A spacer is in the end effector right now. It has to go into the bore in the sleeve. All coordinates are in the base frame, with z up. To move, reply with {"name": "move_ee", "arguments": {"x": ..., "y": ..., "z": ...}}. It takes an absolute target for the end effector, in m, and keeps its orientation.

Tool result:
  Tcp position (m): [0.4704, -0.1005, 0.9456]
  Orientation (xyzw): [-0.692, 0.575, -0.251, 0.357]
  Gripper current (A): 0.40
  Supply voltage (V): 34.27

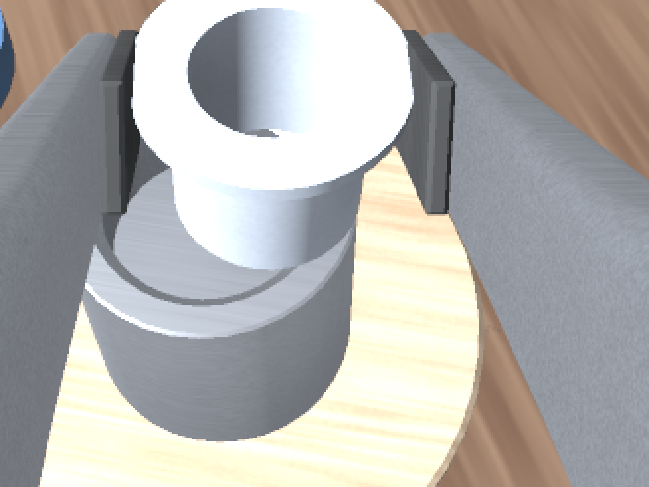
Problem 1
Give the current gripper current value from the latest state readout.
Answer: 0.40 A
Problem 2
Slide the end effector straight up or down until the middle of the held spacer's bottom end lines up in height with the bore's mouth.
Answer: {"name": "move_ee", "arguments": {"x": 0.4704, "y": -0.1005, "z": 0.9430}}
